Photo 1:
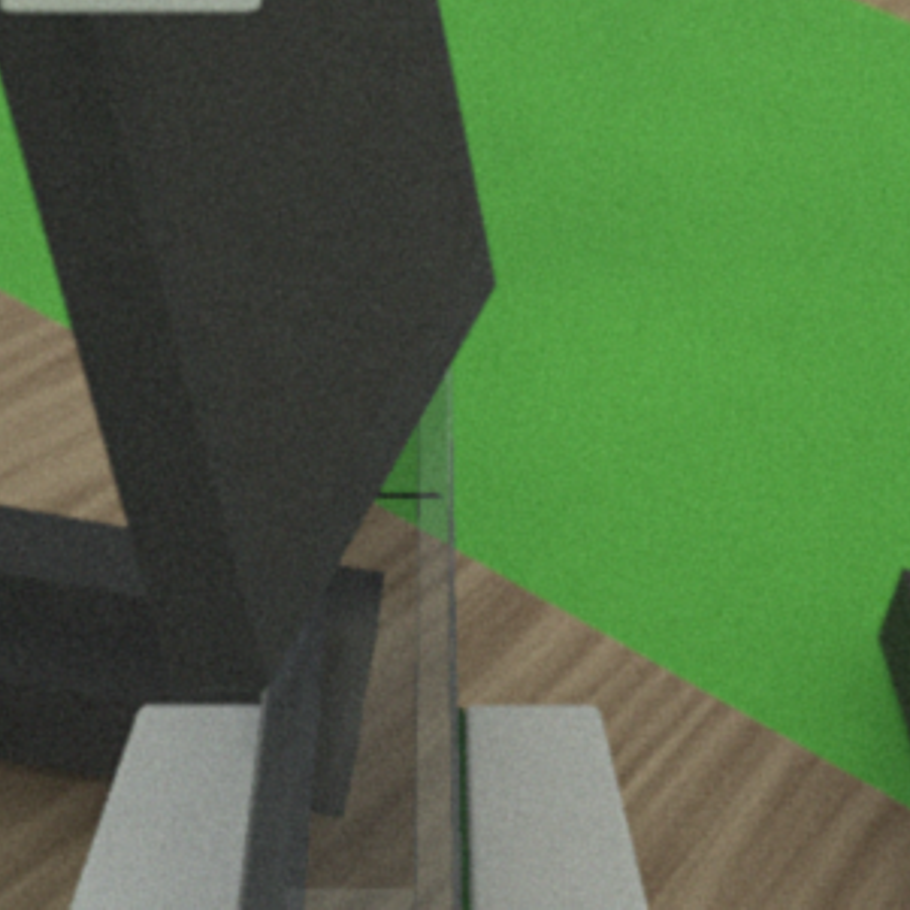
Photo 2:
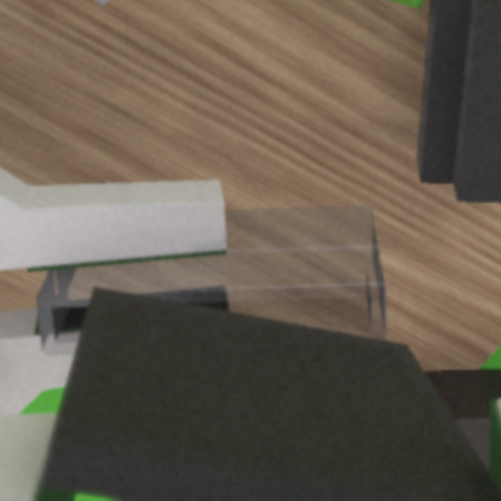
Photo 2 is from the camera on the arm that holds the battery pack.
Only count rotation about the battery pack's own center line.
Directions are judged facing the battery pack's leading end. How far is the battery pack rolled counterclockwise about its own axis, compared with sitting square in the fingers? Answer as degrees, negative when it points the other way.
+14.6

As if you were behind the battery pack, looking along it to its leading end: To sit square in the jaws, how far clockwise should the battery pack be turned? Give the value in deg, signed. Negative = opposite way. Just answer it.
-14.6
